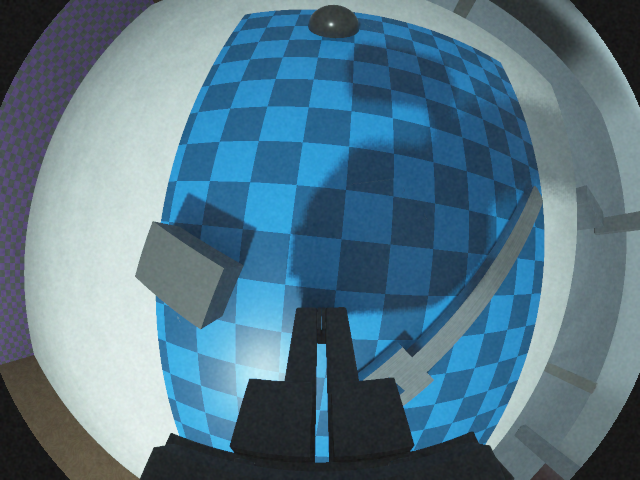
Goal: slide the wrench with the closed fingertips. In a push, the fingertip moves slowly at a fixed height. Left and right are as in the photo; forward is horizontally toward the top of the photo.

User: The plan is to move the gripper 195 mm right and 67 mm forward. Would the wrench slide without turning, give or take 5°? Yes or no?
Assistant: No

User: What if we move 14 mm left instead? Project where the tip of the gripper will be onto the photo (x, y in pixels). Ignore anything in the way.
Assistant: (297, 314)

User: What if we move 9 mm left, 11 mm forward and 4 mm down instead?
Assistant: (305, 294)
